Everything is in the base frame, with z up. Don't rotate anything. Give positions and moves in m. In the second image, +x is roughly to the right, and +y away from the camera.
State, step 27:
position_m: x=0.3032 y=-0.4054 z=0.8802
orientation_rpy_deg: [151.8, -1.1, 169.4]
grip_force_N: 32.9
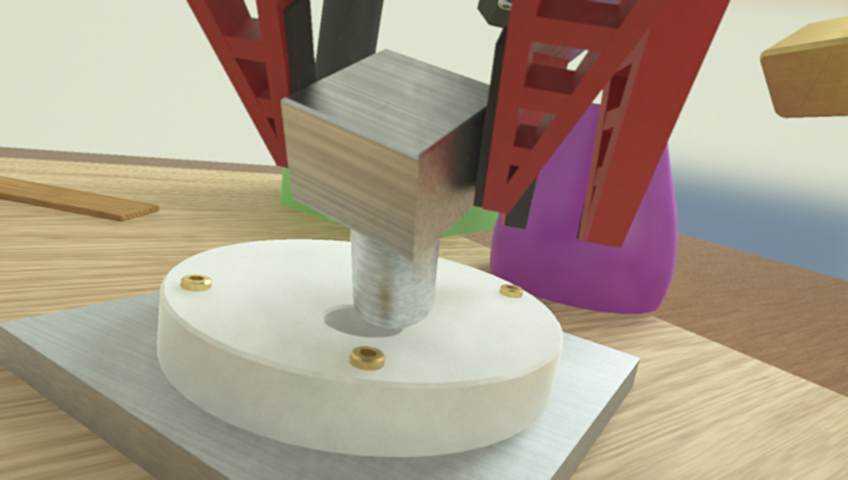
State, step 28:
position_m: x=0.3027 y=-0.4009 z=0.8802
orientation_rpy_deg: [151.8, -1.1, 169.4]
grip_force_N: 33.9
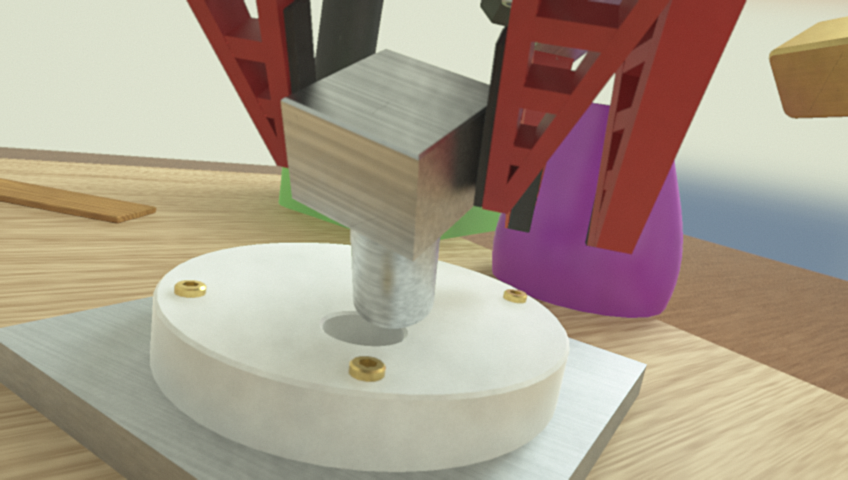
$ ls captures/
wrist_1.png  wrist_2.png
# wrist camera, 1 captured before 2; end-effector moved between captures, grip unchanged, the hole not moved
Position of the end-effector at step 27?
x=0.3032 y=-0.4054 z=0.8802
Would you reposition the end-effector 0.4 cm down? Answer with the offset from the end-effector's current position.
x=0.0000 y=0.0000 z=-0.0040
